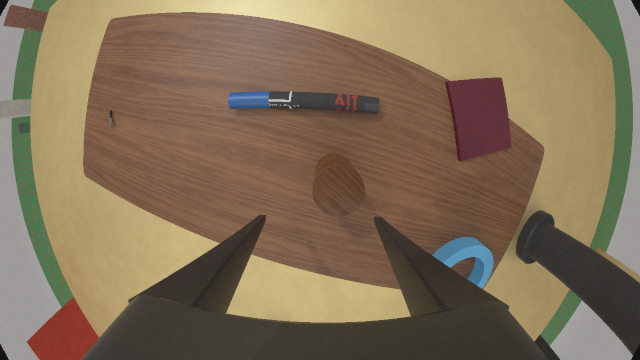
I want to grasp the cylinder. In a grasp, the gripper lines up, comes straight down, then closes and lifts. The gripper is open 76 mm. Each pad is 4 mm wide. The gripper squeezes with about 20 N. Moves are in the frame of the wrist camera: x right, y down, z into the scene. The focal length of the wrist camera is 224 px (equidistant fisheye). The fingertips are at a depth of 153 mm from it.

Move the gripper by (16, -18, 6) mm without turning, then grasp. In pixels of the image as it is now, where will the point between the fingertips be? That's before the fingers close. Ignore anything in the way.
(342, 191)

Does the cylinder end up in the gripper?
Yes

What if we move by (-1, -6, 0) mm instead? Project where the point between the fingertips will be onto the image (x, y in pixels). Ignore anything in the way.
(319, 210)

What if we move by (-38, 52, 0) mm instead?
(269, 284)

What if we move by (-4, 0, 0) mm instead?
(314, 218)

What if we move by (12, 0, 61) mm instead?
(332, 207)
